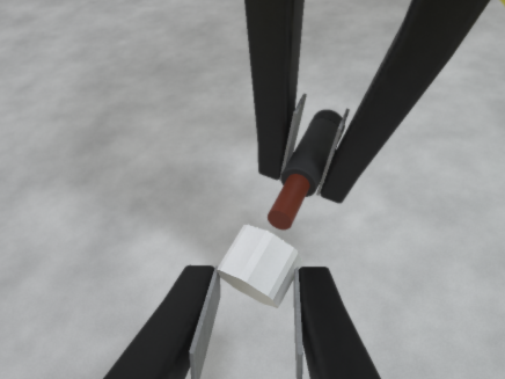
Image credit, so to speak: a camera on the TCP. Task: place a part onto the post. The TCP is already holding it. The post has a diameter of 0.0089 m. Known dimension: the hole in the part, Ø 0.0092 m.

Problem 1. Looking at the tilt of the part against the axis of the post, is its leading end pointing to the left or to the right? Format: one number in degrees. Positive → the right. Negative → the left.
+3

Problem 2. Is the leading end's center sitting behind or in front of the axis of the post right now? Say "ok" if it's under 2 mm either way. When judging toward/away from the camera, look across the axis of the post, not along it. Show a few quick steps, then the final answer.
Leading end at (272, 243), post at (279, 220)
Gap along the axis ≈ 14.1 mm
Pushed straight on, it lands at (287, 212)
Its miss has a component of 10.3 px toward the viewer
Scale that way ≈ 1.97 px/mm
Offset = 10.3 / 1.97 = 5.2 mm
=> In front

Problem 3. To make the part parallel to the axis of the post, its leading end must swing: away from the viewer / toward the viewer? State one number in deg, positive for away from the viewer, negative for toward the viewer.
+22

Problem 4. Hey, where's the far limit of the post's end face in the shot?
(275, 227)

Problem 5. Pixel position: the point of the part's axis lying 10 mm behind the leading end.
(255, 272)

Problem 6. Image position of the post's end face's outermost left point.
(267, 214)

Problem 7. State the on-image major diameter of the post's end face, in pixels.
26

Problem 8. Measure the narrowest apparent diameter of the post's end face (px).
17

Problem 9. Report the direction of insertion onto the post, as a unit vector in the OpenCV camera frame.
[0.34, -0.63, 0.70]

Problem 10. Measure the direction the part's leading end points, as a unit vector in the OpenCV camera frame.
[0.47, -0.80, 0.38]

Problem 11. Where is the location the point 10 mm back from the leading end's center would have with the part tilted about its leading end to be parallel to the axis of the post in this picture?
(259, 268)
